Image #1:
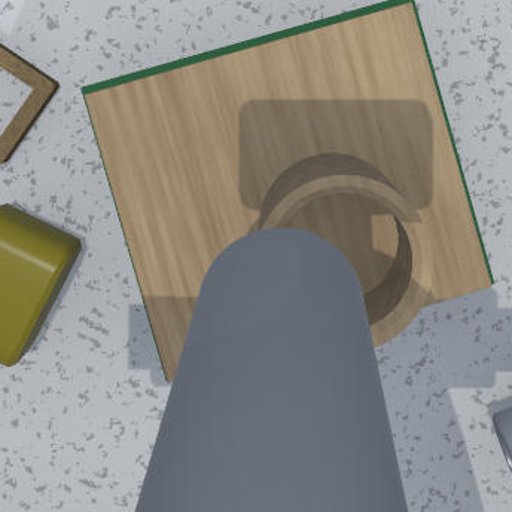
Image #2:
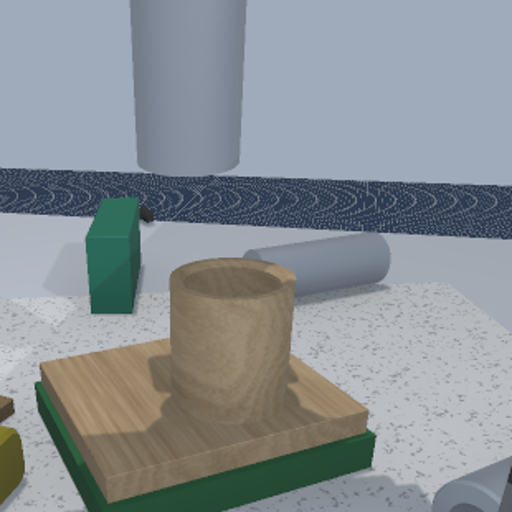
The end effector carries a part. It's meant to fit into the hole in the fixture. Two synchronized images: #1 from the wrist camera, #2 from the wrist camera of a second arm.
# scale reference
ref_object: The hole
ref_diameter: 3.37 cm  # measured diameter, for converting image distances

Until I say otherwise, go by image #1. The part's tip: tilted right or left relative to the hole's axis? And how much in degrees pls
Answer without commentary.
1 degree right

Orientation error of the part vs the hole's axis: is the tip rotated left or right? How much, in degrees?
1 degree right

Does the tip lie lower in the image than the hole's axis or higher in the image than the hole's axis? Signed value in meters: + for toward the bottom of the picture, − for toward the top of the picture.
-0.0012

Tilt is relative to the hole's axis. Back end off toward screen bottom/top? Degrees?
Toward screen bottom, 6°

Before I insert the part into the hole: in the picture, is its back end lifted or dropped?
Dropped

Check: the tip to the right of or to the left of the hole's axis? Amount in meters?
0.0150 m left
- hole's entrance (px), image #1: (343, 264)
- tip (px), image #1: (281, 307)
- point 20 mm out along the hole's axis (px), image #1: (351, 287)
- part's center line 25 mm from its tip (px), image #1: (278, 369)
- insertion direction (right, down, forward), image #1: [-0.04, -0.01, 1.00]
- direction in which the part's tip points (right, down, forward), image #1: [-0.02, -0.12, 0.99]
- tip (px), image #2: (188, 161)
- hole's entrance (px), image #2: (232, 277)
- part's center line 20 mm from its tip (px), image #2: (188, 91)
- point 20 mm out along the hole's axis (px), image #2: (234, 218)
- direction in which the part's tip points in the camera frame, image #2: [0.02, 0.81, 0.59]
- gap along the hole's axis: 0.0382 m
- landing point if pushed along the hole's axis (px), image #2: (188, 278)
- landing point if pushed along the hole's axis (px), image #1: (280, 259)

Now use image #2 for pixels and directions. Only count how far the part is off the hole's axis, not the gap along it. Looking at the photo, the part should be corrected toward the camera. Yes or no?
No

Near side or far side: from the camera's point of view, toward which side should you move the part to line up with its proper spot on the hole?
Far side
